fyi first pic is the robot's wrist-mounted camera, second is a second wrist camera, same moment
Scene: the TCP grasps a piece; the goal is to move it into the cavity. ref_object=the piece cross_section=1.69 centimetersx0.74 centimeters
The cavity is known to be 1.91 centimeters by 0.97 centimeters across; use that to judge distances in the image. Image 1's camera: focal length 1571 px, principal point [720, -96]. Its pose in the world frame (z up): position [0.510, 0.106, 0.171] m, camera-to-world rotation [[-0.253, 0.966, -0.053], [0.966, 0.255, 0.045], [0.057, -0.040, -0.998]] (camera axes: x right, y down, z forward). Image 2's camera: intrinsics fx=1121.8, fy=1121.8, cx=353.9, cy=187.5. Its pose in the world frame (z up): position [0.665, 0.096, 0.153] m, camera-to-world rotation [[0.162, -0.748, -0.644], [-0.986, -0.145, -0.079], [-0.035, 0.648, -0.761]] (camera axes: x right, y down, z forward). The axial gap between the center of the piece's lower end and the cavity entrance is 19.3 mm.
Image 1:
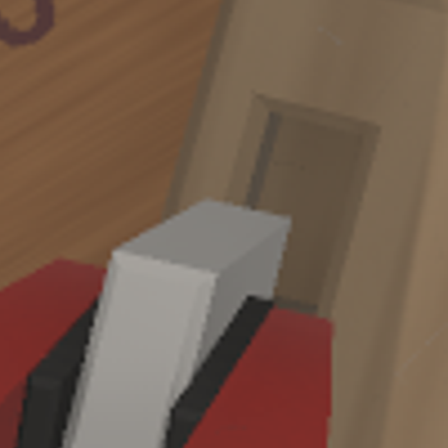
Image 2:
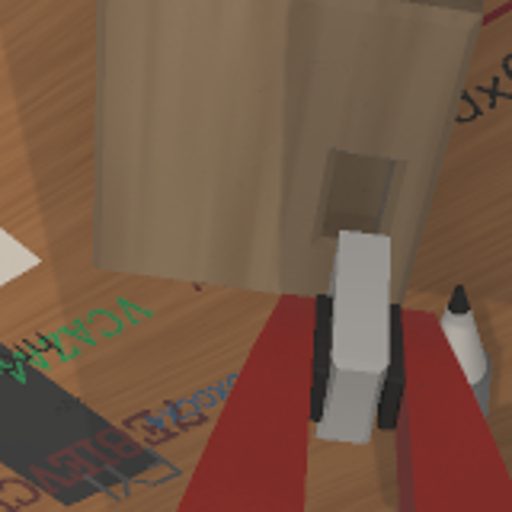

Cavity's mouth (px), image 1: [287, 219]
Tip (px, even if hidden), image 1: [227, 303]
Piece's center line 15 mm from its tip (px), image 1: [177, 344]
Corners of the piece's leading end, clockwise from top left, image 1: [217, 210], [280, 225], [237, 396], [173, 381]
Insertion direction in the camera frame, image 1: [-0.06, 0.04, 1.00]
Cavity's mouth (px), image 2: [357, 205]
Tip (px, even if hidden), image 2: [356, 269]
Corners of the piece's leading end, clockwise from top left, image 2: [345, 231], [383, 236], [367, 305], [332, 301]
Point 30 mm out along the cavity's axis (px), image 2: [350, 341]
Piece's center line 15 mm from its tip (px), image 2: [353, 344]
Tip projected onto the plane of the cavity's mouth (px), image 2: [360, 187]
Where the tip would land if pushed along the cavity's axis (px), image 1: [277, 261]

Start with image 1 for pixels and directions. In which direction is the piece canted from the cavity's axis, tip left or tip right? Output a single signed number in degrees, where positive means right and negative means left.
0

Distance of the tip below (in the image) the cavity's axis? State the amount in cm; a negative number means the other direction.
0.40

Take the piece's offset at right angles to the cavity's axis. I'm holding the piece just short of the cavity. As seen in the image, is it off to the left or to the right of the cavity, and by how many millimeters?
To the left, 1.0 mm

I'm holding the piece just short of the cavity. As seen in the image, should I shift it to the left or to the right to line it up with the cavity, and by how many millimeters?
To the right, 1.0 mm

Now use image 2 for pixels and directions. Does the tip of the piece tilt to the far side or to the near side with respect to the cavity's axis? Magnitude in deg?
0°
